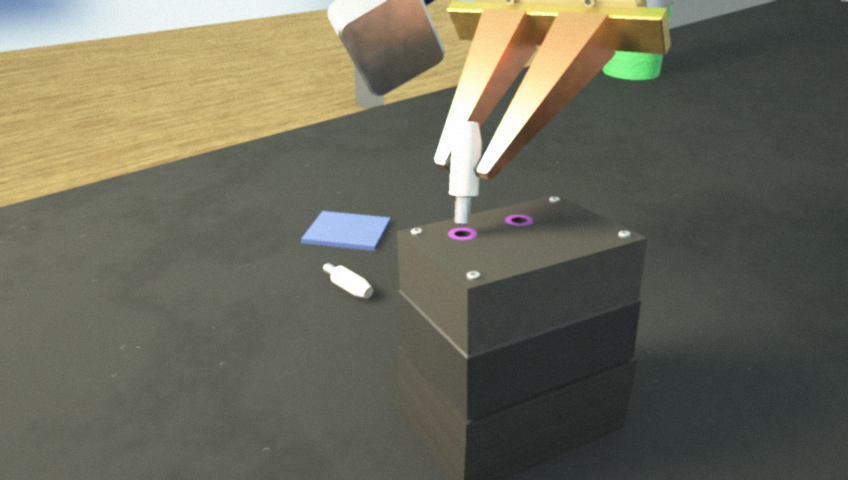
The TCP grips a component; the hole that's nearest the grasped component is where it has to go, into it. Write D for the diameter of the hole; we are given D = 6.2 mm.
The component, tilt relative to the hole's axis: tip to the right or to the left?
left
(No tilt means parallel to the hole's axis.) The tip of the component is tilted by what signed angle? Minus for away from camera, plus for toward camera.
+13.0°
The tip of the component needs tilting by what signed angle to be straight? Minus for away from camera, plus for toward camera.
-13.0°
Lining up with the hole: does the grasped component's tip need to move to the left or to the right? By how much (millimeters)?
right, 0.2 mm
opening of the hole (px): (462, 233)
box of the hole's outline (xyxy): [454, 230, 470, 237]
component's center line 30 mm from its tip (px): (467, 140)
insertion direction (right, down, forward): [0.03, 0.91, 0.42]
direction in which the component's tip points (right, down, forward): [-0.05, 0.98, 0.20]
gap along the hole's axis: 4.1 mm
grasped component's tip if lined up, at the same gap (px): (462, 223)
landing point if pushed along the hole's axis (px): (461, 234)
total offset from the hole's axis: 0.7 mm
